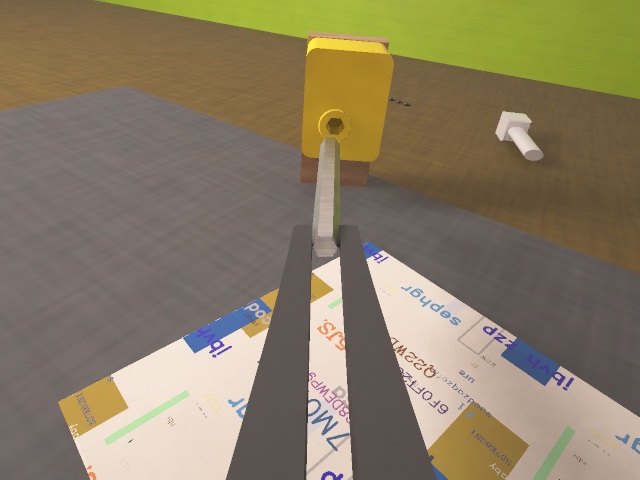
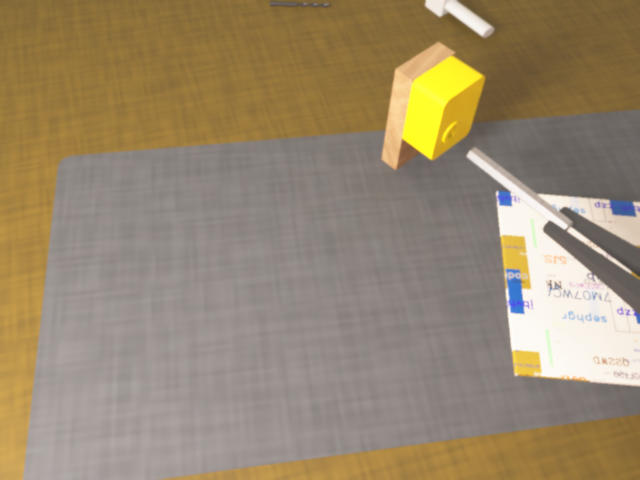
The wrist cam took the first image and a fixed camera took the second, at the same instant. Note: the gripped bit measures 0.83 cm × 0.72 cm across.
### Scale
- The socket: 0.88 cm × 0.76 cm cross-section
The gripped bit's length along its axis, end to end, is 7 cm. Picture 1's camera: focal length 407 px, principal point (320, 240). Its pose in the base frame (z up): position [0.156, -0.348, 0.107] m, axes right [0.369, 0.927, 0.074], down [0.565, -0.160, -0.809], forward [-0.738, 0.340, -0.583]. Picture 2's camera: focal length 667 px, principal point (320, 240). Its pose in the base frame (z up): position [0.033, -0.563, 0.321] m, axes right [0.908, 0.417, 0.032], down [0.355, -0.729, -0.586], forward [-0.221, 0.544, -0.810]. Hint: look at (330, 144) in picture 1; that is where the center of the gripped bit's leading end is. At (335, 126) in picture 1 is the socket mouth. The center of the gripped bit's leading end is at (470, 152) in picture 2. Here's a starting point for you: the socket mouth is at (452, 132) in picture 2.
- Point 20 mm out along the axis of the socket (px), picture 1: (336, 144)
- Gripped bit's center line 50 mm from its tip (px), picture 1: (327, 209)
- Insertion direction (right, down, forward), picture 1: [0.01, -0.58, 0.81]
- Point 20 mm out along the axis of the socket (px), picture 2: (478, 151)
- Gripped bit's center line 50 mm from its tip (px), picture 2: (539, 204)
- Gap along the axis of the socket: 16 mm
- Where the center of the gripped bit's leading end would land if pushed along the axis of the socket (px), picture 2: (449, 137)
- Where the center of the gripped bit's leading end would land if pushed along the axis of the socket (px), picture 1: (329, 130)

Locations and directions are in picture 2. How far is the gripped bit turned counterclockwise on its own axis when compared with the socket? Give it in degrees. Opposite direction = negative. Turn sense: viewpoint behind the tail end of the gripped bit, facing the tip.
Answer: +4

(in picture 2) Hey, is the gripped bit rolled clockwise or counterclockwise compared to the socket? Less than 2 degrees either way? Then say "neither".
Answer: Counterclockwise

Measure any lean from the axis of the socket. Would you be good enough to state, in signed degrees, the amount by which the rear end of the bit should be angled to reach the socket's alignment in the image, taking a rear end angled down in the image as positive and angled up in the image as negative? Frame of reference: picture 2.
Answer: -2°

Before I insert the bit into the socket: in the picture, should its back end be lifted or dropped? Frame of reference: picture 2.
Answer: Lifted

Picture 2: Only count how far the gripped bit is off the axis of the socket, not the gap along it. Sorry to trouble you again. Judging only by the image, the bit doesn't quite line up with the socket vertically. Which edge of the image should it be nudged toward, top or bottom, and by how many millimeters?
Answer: Top, 3 mm

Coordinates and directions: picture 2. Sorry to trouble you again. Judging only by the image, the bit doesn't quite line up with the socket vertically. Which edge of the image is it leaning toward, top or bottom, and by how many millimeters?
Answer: Bottom, 3 mm
